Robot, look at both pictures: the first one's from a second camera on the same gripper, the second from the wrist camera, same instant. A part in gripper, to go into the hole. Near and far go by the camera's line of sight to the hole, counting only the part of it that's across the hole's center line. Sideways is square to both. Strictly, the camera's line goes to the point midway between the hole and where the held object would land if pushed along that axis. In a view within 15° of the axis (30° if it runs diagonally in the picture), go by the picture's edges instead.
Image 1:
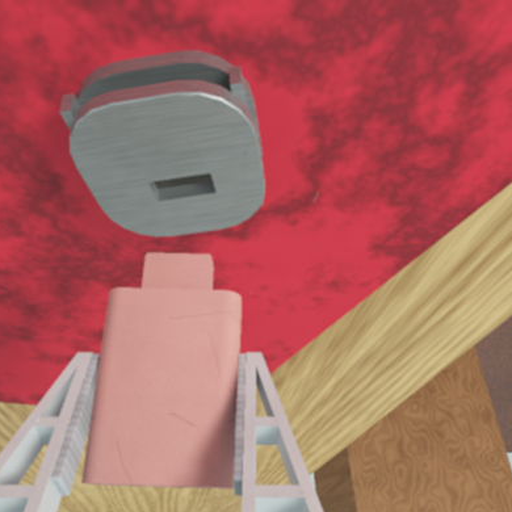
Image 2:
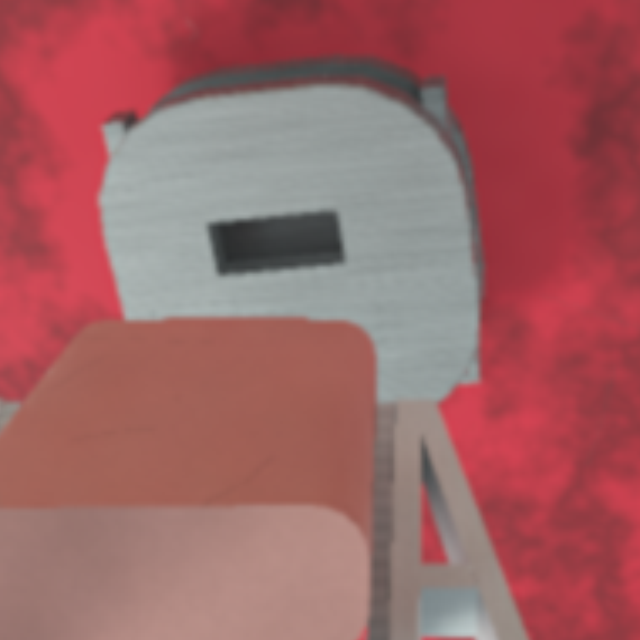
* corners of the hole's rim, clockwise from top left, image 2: [205, 222], [337, 209], [346, 264], [217, 276]
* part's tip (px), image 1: [180, 259]
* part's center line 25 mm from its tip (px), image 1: [172, 345]
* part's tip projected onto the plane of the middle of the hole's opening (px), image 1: [181, 183]
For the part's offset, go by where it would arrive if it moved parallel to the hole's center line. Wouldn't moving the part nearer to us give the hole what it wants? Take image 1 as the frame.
No
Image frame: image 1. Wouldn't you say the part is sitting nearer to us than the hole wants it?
Yes
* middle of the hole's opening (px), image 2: [276, 243]
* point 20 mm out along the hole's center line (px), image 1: [182, 239]
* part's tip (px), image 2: [237, 342]
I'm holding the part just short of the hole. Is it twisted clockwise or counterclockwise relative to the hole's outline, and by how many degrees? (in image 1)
Clockwise, 7 degrees.
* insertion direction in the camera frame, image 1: [-0.07, -0.88, 0.46]
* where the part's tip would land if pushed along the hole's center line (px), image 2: [278, 255]
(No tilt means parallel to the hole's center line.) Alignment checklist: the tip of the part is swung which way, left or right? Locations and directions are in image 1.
right
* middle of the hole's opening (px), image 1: [183, 187]
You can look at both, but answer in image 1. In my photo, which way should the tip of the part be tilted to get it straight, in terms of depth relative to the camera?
Away from the camera
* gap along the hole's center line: 28.4 mm
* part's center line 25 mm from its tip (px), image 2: [208, 418]
